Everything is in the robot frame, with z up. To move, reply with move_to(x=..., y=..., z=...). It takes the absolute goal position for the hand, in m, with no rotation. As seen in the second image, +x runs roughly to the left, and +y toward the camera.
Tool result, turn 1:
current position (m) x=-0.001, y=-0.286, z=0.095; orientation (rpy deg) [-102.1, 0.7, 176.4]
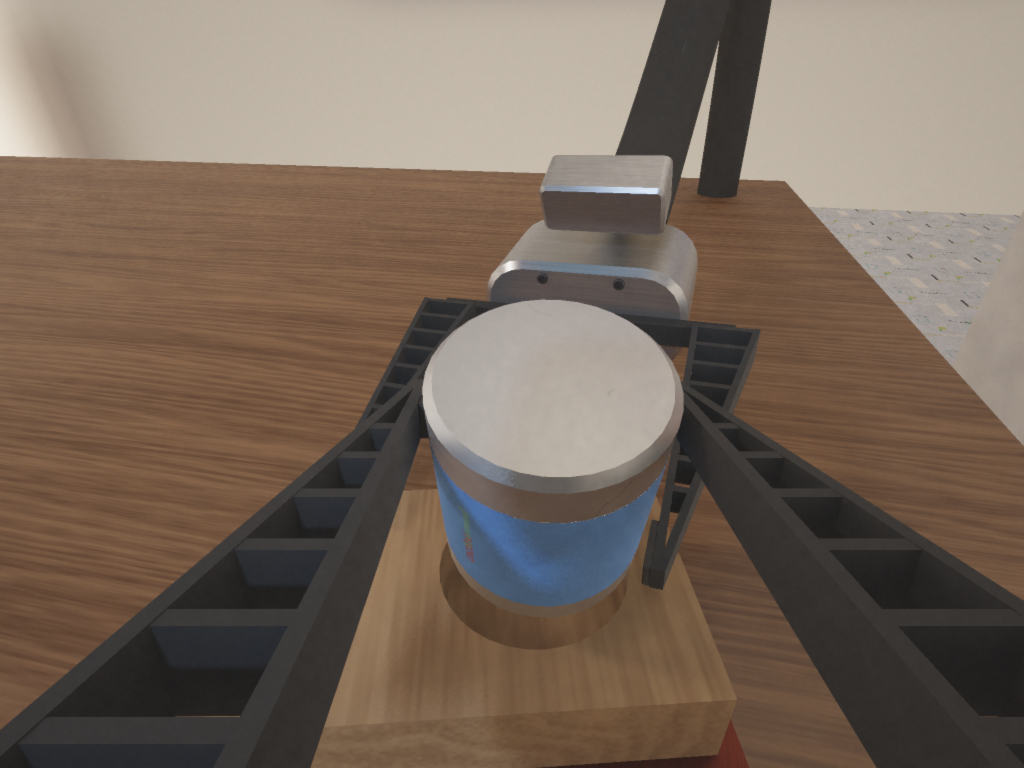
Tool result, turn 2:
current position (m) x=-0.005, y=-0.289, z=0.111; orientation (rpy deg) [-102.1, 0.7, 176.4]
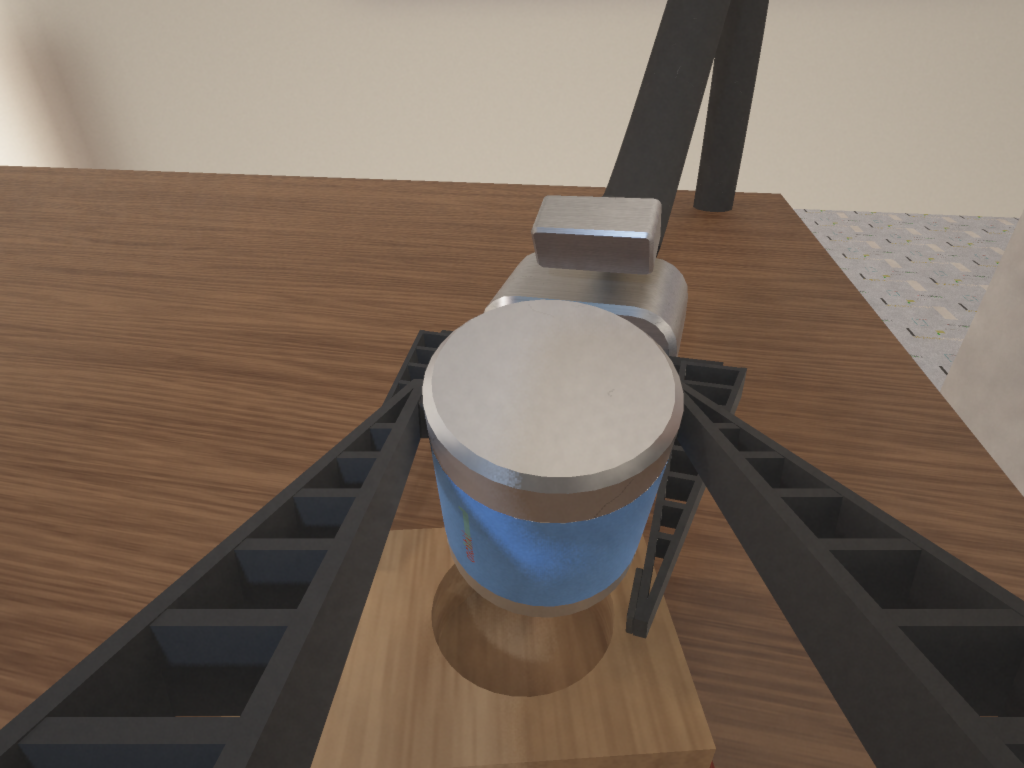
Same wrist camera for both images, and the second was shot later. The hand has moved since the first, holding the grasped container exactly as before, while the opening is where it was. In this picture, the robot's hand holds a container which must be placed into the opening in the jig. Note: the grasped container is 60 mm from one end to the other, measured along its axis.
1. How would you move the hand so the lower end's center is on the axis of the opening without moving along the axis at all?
move_to(x=0.000, y=-0.290, z=0.111)
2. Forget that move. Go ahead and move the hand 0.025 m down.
move_to(x=-0.005, y=-0.289, z=0.086)
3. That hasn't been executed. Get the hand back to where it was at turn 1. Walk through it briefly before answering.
Now at x=-0.005, y=-0.289, z=0.111
Move by x=0.004, y=0.003, z=-0.016
x: -0.005 + 0.004 = -0.001
y: -0.289 + 0.003 = -0.286
z: 0.111 - 0.016 = 0.095
Answer: move_to(x=-0.001, y=-0.286, z=0.095)
